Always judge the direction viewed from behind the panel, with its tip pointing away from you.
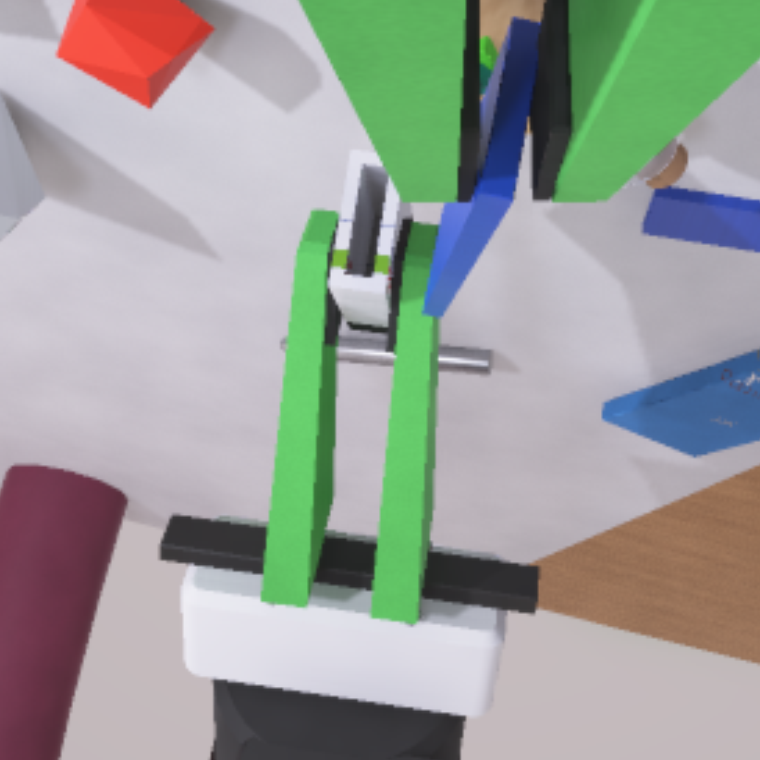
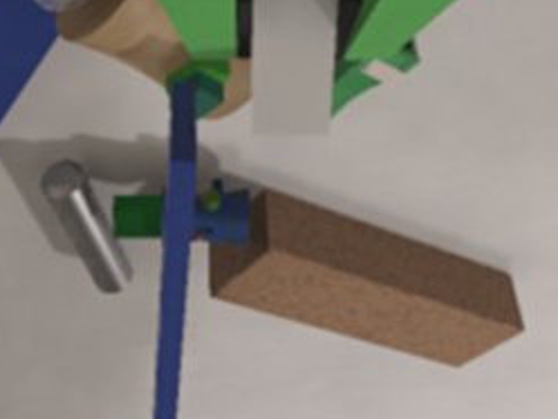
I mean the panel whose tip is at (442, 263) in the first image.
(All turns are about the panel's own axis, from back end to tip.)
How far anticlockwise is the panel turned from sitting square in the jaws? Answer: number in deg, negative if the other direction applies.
-11

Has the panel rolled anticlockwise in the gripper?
no
